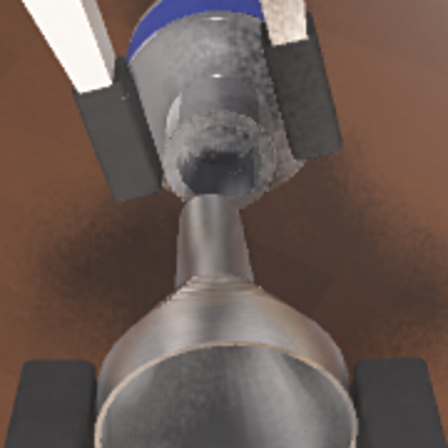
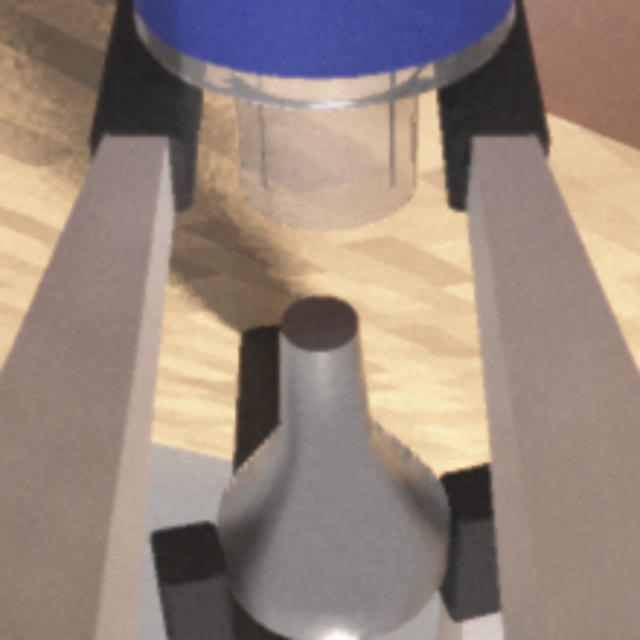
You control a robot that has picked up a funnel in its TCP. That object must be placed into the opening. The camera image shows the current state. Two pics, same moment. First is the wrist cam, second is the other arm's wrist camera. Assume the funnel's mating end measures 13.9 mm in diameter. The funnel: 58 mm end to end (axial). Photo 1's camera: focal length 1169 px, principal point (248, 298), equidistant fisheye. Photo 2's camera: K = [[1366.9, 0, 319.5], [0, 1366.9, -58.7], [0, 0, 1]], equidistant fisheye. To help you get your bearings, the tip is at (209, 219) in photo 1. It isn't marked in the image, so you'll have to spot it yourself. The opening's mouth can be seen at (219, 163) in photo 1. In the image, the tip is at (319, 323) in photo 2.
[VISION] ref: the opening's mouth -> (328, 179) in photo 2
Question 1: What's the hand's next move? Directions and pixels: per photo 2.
Swing the funnel's back end 5.7° closer to the camera, pivoting on its tip. Shift the funnel 2 mm right. Then guide it straight in.
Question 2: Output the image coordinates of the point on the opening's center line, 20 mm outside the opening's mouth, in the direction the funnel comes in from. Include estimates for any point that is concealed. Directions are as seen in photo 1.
(219, 210)
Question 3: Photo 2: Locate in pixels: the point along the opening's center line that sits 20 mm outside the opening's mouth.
(331, 296)
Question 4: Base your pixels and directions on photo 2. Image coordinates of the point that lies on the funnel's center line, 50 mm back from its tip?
(333, 523)
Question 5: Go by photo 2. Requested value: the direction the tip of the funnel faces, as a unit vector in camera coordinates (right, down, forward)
[-0.04, -0.86, -0.52]
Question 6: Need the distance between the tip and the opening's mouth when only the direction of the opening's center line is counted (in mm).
24 mm
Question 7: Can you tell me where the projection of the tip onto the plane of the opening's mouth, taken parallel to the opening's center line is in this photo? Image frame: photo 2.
(315, 183)
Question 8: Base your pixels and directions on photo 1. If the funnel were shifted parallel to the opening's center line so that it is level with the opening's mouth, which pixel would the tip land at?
(210, 162)
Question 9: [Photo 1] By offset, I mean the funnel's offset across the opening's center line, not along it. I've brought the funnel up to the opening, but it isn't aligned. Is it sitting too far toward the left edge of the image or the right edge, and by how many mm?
The left edge, 2 mm
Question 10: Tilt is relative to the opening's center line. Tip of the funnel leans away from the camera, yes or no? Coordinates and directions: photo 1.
No
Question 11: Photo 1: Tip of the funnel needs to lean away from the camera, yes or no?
Yes
